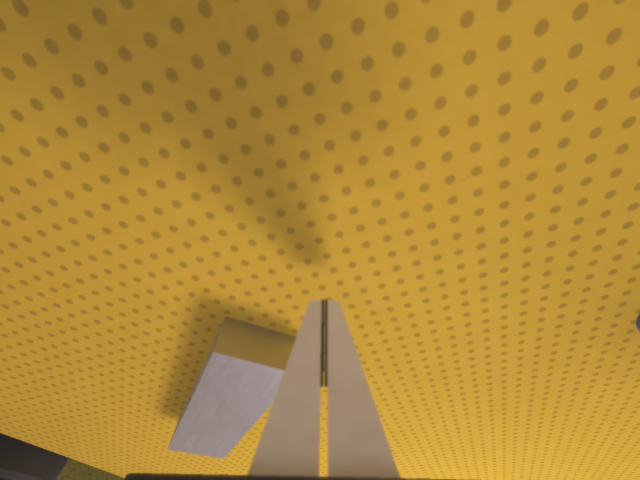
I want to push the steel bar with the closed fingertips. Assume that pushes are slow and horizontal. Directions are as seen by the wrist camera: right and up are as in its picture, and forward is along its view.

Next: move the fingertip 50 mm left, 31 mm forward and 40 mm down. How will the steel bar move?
It slides, and turns counterclockwise by about 10° (seen from above).

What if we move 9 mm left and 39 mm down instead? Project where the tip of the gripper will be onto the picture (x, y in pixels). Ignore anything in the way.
(302, 404)
